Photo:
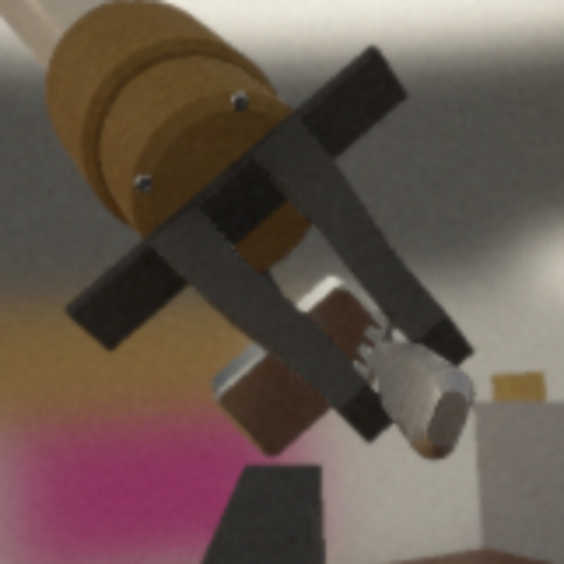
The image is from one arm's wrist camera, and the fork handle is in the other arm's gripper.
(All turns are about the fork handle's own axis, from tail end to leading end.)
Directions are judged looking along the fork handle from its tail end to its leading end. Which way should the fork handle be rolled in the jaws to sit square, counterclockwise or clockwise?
Counterclockwise
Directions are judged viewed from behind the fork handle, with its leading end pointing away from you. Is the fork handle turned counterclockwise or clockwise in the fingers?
Clockwise
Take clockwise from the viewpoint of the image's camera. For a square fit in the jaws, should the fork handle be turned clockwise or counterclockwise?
Clockwise
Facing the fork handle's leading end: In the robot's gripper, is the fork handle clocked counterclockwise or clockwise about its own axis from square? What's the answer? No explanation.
Counterclockwise
